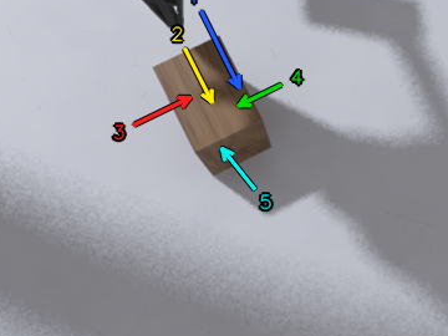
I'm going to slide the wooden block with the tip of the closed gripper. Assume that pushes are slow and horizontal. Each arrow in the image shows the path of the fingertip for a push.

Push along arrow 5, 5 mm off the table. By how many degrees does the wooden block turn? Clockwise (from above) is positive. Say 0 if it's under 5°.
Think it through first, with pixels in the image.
The push goes from [254, 188] to [222, 148].
In the image, it goes mostly up.
The center of mass is at [215, 109]. Projected to the push's height, it's at [222, 121].
The push's line passes left of the center of mass.
Pushing up, left of the center of mass, turns it clockwise.
Answer: 26
